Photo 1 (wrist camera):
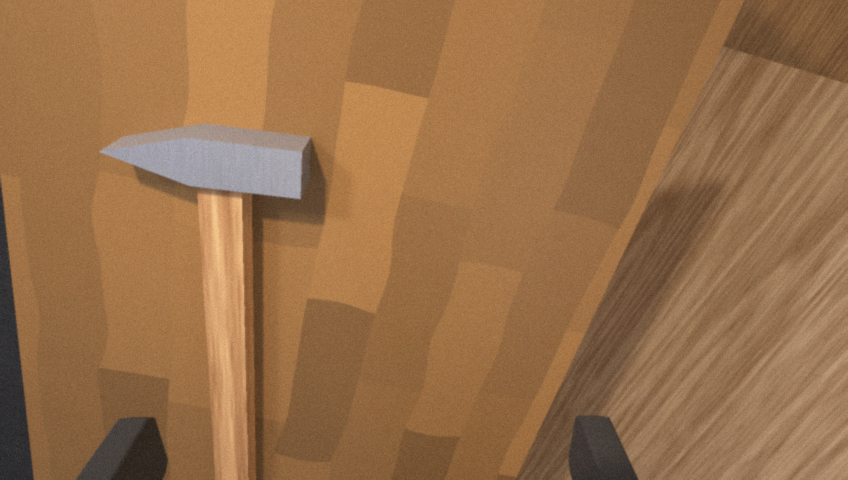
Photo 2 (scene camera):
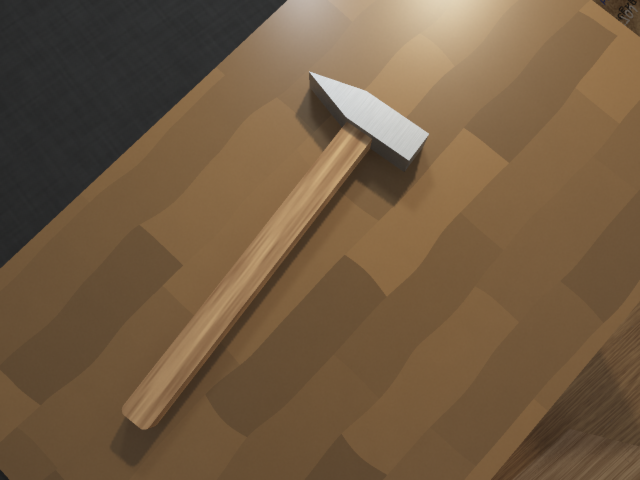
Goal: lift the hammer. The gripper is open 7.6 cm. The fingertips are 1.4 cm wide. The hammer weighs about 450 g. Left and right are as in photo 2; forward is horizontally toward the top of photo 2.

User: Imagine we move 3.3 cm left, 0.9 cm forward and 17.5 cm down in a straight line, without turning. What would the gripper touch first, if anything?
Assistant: Nothing
